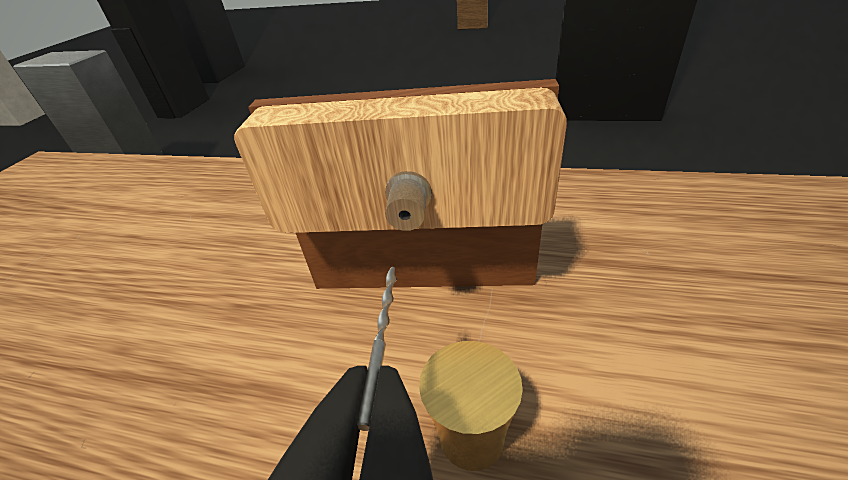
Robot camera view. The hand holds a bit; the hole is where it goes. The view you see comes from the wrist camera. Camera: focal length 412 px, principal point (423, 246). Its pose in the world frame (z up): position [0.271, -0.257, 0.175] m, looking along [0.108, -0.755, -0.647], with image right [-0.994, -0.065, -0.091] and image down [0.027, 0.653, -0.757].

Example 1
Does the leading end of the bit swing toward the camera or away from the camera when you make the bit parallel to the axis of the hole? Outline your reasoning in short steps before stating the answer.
Leading end at (393, 270)
50 mm back along its center line: (367, 407)
If it were straight, that would be at (369, 410)
The difference has a component of 3.1 px toward the camera
At about 1.97 px/mm, that's 3.1 / 1.97 = 1.6 mm
Its back end leans asin(1.6 / 50) = 2° that way, so its leading end points away from the camera
Answer: Toward

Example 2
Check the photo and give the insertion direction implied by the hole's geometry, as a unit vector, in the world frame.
[0.00, -1.00, 0.00]

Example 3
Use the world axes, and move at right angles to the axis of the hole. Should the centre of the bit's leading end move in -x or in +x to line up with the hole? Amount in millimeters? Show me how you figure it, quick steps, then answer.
Move right ≈ 0.9 mm, along [-0.97, 0.00, -0.25]
Move away from the camera ≈ -1.2 mm, along [0.25, 0.00, -0.97]
x: 0.9 × -0.97 + -1.2 × 0.25 = -1.2 mm
Answer: -x, 1.2 mm

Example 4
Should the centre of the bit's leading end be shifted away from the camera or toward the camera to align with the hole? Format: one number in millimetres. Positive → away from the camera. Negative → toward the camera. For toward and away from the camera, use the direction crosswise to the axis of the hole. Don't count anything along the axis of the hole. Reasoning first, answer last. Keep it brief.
Leading end at (393, 270), hole at (404, 215)
Gap along the axis ≈ 30.2 mm
Pushed straight in, it lands at (402, 217)
Its miss has a component of 2.4 px away from the camera
Scale that way ≈ 2.02 px/mm
Offset = 2.4 / 2.02 = 1.2 mm
Answer: -1.2

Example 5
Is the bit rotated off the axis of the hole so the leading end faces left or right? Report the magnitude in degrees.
Right, 1°
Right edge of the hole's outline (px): (410, 216)
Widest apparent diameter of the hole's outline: 12 px
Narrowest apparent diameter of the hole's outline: 10 px
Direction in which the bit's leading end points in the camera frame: [0.07, -0.63, 0.78]
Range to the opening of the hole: 16.3 cm
